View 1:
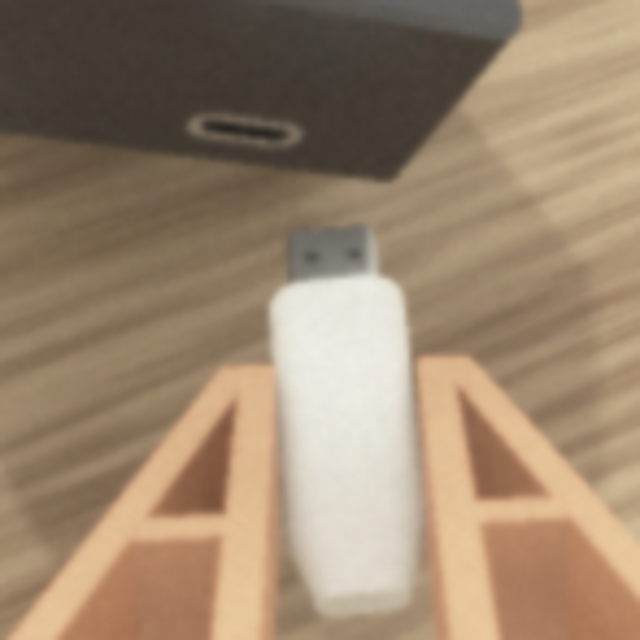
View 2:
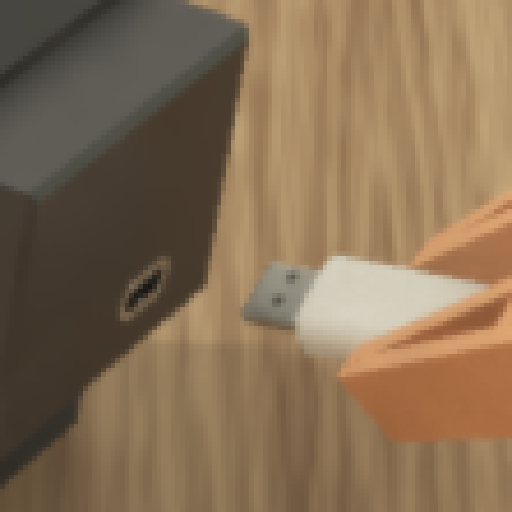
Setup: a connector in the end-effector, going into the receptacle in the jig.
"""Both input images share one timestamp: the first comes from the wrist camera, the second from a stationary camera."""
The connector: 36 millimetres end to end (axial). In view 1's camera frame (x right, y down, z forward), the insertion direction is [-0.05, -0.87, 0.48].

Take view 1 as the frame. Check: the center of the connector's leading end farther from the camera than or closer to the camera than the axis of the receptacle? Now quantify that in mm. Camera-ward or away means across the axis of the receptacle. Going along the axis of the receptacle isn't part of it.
2.5 mm farther
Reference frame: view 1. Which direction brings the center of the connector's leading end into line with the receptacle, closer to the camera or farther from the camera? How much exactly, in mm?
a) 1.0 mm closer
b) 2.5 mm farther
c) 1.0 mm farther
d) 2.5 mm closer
d
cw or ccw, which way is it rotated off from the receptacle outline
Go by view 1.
ccw
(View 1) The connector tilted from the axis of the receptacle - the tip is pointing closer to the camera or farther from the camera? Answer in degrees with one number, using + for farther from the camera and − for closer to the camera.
10
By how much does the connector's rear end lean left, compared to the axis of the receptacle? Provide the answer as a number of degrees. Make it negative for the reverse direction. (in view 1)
-4
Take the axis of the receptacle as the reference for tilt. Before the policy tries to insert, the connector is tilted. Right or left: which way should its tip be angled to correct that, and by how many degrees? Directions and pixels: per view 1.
Right, 4 degrees
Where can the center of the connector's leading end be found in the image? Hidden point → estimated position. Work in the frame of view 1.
(330, 233)
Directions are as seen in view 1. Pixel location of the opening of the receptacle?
(245, 130)
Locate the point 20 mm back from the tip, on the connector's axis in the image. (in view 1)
(347, 428)
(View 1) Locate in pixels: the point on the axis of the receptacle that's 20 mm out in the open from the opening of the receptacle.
(241, 334)
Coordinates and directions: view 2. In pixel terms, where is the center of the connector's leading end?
(258, 291)
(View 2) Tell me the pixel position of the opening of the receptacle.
(143, 289)
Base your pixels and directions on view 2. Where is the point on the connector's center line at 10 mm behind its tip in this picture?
(345, 309)
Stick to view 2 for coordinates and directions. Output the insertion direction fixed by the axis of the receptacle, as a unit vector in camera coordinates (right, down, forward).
[-0.83, -0.31, 0.46]
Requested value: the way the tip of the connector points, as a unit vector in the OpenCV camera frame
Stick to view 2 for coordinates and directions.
[-0.84, -0.13, 0.52]
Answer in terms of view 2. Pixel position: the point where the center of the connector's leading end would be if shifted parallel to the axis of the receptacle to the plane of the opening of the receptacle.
(179, 260)
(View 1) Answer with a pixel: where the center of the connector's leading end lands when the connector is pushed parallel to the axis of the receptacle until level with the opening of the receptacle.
(329, 142)
